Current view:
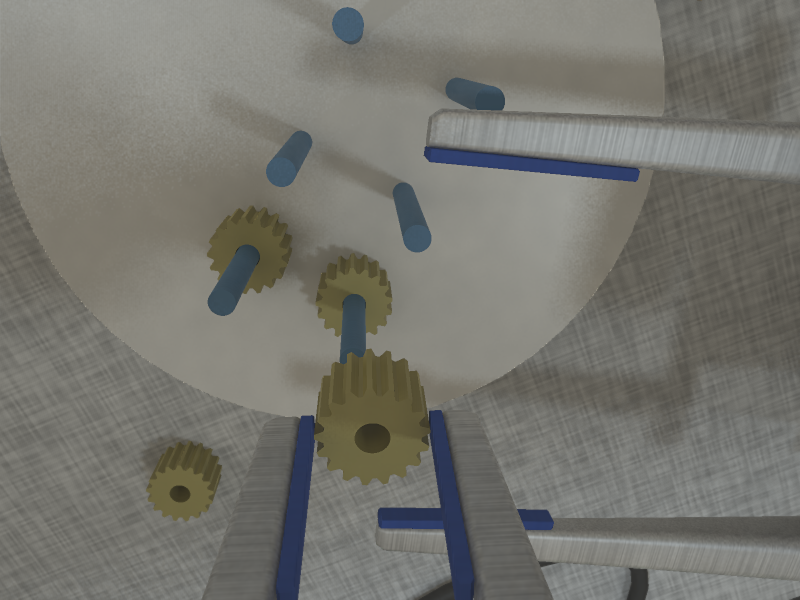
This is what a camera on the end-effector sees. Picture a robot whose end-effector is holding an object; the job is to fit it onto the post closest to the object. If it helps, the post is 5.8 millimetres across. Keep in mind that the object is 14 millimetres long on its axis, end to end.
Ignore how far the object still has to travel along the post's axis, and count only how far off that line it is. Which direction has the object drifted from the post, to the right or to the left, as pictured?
It has drifted to the right.

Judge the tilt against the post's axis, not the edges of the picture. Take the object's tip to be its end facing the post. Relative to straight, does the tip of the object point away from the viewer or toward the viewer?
toward
